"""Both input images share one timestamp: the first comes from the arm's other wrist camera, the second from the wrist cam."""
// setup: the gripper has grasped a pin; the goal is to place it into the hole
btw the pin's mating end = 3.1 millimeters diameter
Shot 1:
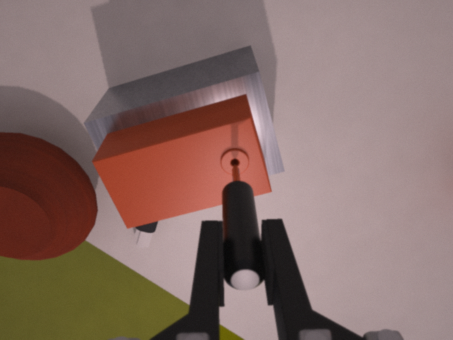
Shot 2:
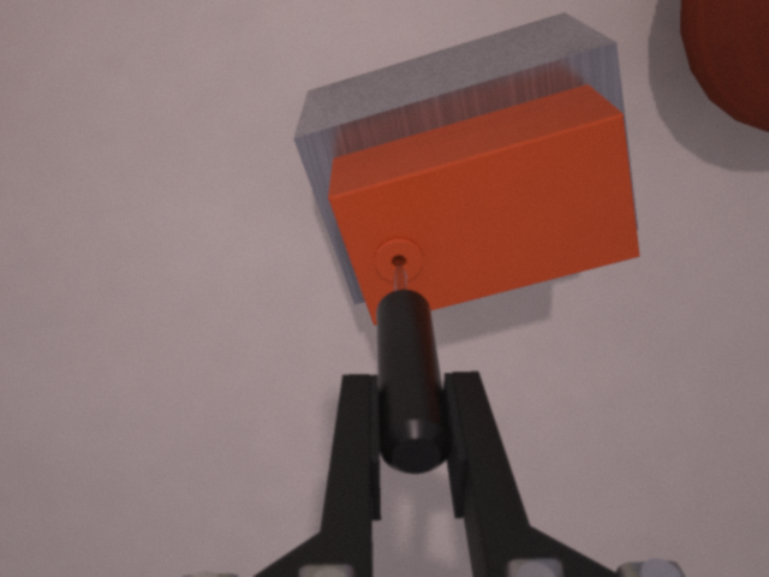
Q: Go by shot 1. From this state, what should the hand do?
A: It's lined up and straight, so slide it straight in.
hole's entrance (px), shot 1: (234, 162)
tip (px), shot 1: (235, 164)
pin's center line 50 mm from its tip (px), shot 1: (241, 240)
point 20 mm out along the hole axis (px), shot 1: (237, 187)
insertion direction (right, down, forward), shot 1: [-0.02, -0.50, 0.87]
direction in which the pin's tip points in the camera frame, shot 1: [-0.02, -0.50, 0.87]
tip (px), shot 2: (399, 263)
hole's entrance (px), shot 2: (399, 262)
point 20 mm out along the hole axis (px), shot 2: (402, 303)
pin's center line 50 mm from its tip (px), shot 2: (410, 390)
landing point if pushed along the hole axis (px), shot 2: (398, 261)
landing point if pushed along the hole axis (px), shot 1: (235, 163)
